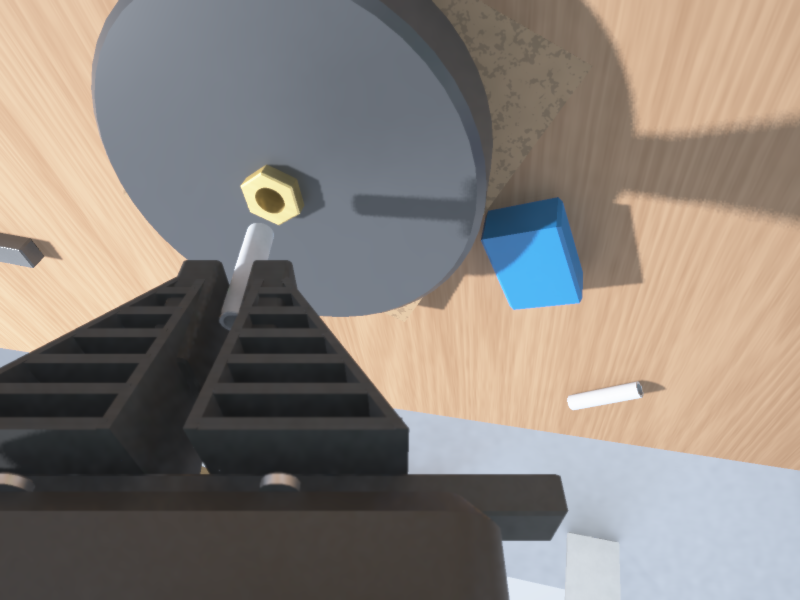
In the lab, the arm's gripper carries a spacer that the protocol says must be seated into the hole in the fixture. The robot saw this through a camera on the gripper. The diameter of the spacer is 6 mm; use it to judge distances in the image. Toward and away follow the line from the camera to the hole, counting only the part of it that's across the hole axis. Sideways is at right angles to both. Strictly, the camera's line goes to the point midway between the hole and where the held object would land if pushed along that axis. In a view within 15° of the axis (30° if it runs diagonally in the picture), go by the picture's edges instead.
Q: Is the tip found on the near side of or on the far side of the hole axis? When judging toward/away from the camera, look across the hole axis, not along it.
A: Far side
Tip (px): (260, 233)
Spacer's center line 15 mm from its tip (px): (247, 278)
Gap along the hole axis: 9 mm
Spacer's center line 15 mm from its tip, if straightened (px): (233, 277)
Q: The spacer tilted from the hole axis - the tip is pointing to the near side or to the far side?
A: Far side
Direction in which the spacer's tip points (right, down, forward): [0.00, -0.72, 0.69]
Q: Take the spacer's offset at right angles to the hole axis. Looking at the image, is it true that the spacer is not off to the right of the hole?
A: No
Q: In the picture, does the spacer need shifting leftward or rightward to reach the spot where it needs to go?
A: It needs shifting leftward.
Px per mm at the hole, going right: 4.4
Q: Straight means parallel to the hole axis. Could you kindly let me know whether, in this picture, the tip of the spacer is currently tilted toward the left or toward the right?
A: The tip is tilted toward the left.
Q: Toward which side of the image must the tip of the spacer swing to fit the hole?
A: Right
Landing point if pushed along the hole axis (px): (274, 209)
